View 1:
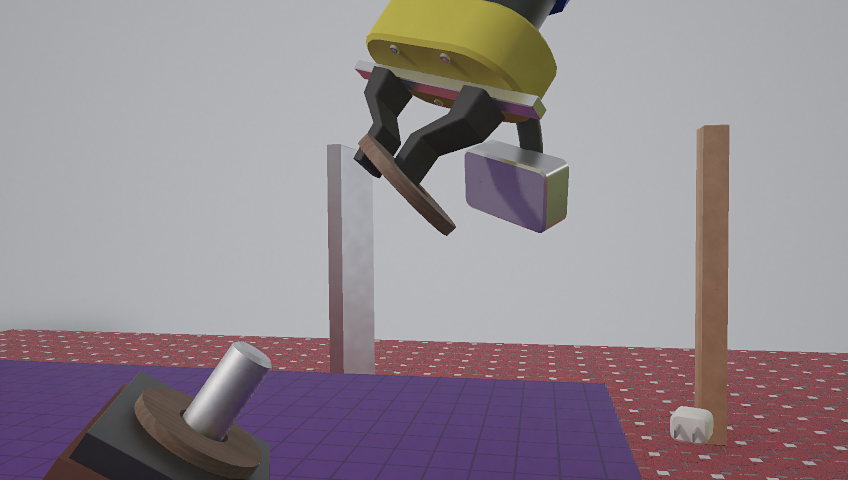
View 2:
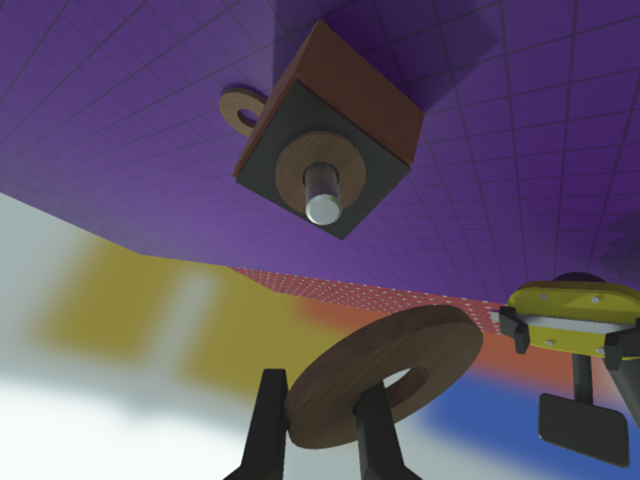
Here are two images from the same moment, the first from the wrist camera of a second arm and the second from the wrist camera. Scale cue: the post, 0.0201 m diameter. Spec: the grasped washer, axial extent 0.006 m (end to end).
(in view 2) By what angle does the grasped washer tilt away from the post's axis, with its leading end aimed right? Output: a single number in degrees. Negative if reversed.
-17.6
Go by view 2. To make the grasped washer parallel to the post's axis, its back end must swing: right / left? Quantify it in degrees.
Left, 17.6°
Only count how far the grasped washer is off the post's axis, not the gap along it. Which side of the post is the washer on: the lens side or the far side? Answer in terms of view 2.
the lens side
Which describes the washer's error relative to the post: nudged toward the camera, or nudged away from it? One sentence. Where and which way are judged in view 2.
It's nudged toward the camera.
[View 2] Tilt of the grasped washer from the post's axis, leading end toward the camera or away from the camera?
Toward
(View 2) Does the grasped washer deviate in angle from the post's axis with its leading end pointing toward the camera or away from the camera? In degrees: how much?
Toward, 3.3°
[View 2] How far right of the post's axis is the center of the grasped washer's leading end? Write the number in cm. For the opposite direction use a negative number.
1.17
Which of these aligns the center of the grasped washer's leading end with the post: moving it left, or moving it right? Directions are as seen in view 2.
Left
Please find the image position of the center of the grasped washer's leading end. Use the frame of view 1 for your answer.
(403,189)
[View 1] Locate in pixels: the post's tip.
(255,351)
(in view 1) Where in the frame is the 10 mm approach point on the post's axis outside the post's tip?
(268,332)
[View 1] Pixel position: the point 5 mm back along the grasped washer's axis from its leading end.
(411,181)
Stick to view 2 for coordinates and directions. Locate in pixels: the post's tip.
(324,212)
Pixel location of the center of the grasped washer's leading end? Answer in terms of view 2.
(381,373)
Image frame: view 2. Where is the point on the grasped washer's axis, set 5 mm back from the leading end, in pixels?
(390,390)
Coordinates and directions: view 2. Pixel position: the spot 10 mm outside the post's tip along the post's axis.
(325,222)
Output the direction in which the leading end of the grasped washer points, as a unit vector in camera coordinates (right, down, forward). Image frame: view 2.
[-0.35, -0.60, 0.72]
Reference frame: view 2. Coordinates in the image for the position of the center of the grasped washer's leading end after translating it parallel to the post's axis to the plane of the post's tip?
(343,197)
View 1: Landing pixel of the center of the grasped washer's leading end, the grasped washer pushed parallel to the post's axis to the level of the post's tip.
(281,368)
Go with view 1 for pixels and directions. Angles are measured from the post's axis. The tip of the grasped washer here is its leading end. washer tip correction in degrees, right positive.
11.8
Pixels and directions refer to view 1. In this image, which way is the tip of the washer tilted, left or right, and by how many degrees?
Left, 11.8 degrees
